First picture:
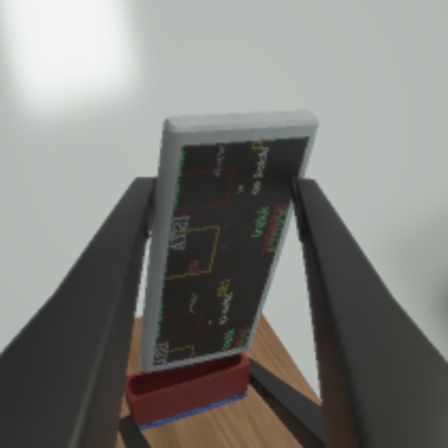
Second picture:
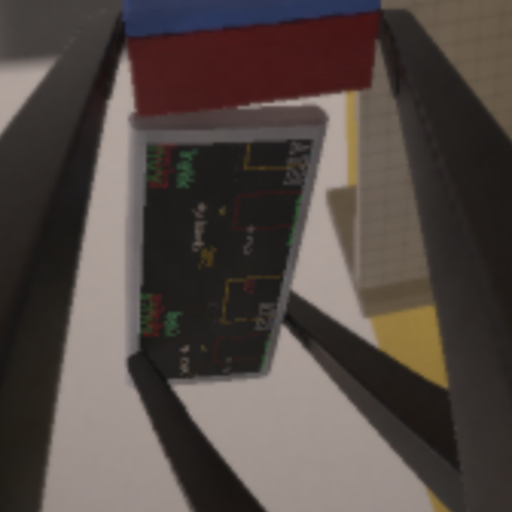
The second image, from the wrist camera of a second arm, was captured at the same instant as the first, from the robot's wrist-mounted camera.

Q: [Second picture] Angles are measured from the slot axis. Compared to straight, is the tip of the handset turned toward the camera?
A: No

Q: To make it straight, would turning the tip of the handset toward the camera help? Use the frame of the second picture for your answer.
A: Yes

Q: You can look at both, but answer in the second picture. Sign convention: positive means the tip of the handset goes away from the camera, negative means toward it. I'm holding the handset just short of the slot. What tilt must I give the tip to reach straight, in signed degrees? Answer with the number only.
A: -6

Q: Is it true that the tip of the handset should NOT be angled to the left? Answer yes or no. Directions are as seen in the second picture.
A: no

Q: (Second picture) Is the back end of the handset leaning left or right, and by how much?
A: Left, 7°

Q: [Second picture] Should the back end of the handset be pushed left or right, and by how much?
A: Right, 7°

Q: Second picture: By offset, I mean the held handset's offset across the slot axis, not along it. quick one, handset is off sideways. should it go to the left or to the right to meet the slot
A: to the right
